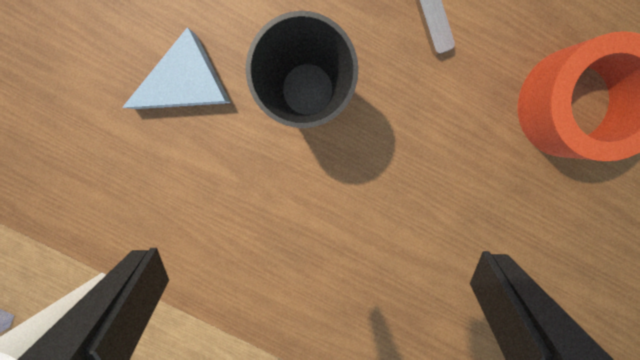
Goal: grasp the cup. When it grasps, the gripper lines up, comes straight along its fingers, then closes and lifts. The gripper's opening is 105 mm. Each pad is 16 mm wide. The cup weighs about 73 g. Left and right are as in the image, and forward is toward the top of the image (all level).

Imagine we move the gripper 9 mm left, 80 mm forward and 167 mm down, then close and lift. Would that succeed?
Yes.
